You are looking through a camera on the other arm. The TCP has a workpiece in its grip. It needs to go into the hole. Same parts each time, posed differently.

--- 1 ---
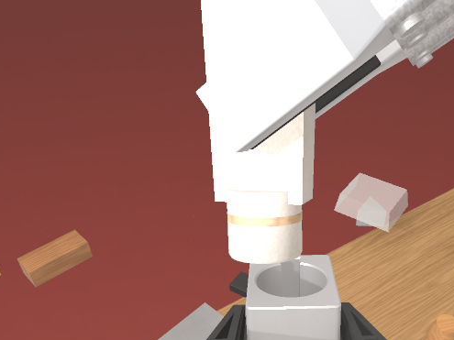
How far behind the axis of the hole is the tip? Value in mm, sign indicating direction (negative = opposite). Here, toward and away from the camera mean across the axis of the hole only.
-4.1
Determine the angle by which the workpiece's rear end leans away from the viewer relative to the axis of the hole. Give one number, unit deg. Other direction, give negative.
10
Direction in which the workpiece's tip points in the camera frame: [0.01, 0.98, 0.20]

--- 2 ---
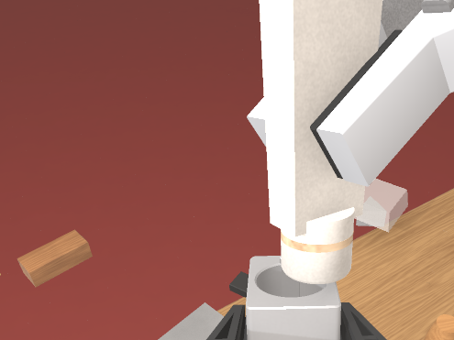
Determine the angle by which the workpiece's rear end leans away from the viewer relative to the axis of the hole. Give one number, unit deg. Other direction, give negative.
-2
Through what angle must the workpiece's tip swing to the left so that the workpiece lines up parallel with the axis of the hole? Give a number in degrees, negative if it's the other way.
-1
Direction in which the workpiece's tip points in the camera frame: [0.00, 0.92, 0.40]

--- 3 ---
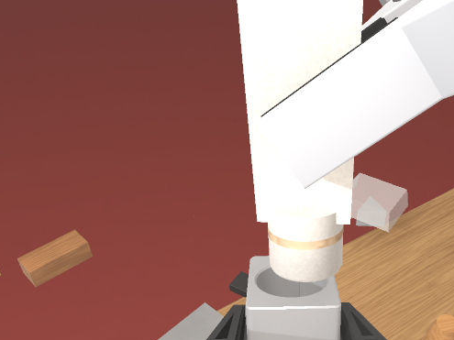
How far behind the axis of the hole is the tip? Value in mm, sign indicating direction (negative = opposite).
-3.6
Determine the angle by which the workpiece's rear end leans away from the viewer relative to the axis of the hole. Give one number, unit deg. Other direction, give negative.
-3
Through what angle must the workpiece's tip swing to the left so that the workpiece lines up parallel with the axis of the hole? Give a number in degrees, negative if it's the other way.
1
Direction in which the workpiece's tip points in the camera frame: [0.03, 0.91, 0.41]

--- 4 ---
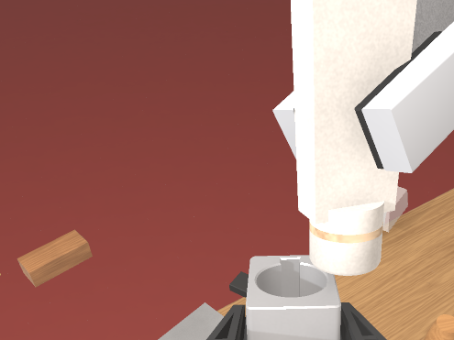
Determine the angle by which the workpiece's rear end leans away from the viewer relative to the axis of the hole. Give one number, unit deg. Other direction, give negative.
0
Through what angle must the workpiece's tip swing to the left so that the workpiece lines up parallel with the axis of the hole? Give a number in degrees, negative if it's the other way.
0
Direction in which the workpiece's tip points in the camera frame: [0.02, 0.93, 0.37]

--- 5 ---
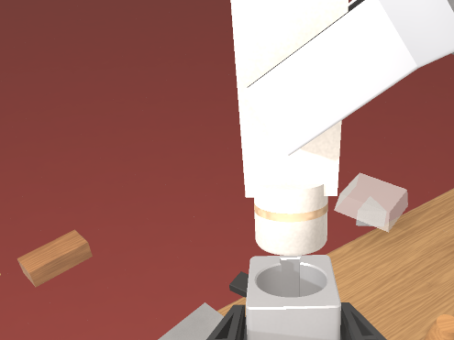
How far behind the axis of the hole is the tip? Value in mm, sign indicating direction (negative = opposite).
0.0
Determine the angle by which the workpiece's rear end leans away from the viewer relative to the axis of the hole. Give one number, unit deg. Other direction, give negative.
0
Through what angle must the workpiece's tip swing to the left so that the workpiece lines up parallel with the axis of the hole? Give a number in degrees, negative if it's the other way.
0
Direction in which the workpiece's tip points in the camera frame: [0.02, 0.93, 0.37]

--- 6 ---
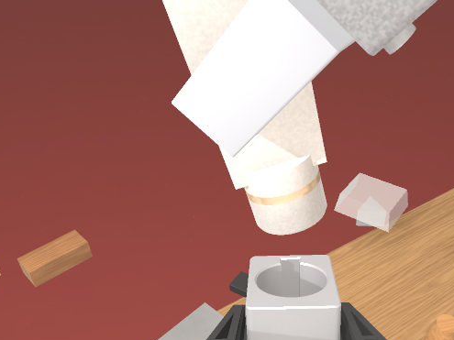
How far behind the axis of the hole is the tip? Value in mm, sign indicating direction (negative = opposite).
0.0
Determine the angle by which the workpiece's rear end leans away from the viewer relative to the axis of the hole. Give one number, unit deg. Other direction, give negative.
-12
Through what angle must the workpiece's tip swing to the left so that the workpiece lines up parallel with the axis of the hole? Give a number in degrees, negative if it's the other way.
13
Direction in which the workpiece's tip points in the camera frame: [0.25, 0.81, 0.53]

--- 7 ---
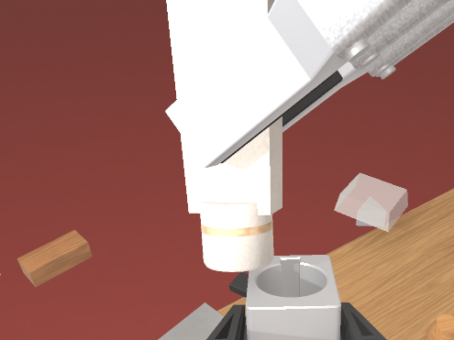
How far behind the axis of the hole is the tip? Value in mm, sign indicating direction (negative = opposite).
1.0
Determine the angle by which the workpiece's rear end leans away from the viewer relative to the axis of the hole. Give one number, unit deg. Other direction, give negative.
10
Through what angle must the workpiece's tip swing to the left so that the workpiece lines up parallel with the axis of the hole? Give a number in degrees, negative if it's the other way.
1
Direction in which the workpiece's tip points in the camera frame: [0.03, 0.98, 0.20]
